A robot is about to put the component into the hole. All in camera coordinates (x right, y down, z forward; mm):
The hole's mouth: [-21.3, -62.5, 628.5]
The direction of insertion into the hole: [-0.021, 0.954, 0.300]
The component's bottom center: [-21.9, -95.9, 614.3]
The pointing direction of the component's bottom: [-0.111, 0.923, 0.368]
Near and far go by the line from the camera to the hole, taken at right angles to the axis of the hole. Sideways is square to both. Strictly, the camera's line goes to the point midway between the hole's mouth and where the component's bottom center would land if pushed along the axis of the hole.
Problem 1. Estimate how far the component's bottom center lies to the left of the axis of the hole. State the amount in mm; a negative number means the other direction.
2
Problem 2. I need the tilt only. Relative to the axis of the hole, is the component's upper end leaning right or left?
Right
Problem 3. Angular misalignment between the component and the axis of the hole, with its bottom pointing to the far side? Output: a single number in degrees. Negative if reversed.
4.4
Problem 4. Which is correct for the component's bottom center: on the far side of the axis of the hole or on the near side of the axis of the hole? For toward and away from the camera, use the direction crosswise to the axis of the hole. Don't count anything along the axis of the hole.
Near side
